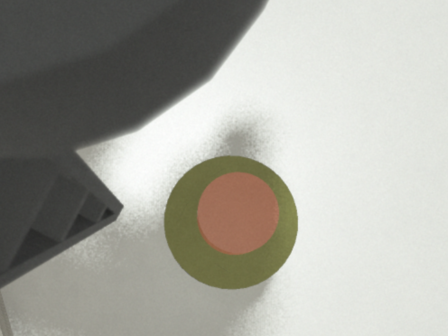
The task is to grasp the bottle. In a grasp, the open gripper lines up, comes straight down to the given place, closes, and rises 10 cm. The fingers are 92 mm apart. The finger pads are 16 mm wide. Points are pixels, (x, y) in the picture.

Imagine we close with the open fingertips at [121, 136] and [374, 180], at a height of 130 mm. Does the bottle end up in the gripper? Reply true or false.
false
